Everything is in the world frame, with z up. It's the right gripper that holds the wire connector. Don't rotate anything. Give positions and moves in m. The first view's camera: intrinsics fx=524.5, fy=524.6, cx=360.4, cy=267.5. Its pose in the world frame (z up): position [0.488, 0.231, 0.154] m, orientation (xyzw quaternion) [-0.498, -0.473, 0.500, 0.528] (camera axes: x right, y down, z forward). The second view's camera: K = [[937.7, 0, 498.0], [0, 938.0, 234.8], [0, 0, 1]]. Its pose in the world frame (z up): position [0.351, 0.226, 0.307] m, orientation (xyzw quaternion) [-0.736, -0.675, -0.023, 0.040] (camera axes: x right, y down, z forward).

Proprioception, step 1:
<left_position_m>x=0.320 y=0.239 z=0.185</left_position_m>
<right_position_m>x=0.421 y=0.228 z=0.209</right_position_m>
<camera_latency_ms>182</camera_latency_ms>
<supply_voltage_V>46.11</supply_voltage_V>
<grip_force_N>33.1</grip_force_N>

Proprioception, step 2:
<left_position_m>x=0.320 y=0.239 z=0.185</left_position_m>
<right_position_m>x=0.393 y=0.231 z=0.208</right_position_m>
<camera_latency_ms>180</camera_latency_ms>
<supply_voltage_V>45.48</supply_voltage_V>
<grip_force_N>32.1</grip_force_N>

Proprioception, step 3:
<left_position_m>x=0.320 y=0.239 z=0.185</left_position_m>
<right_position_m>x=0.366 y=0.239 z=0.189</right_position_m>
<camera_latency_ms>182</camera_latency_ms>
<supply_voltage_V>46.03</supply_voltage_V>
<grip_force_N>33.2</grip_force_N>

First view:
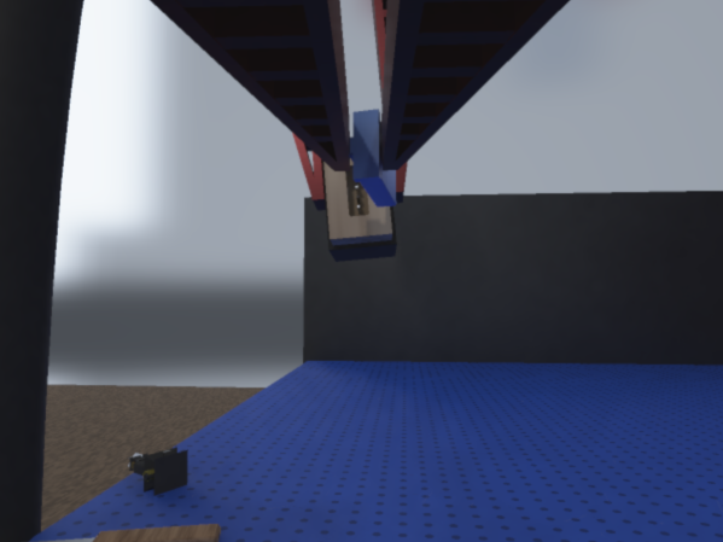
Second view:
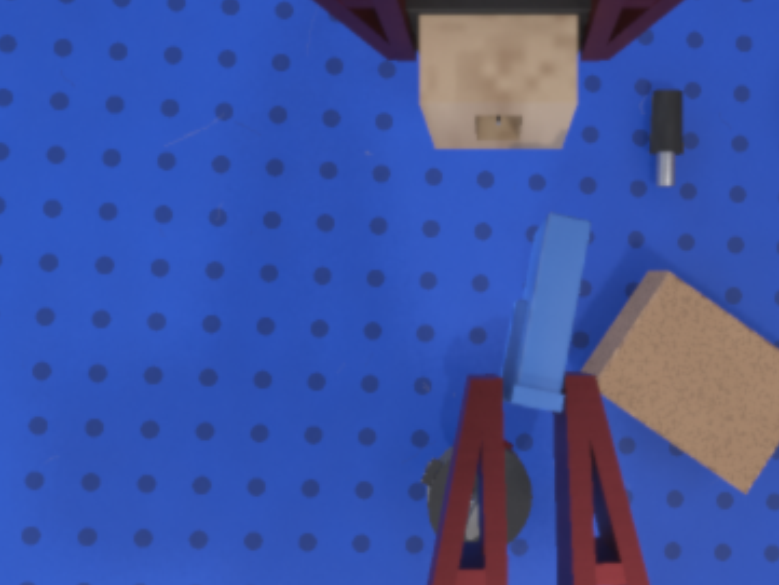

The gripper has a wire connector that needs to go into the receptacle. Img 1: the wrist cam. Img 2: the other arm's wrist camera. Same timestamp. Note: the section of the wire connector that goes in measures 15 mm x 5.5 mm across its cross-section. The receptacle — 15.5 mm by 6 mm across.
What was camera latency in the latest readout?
182 ms
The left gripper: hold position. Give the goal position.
x=0.320 y=0.239 z=0.185
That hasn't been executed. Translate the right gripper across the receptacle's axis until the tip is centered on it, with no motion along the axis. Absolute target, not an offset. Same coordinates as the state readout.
x=0.365 y=0.231 z=0.190
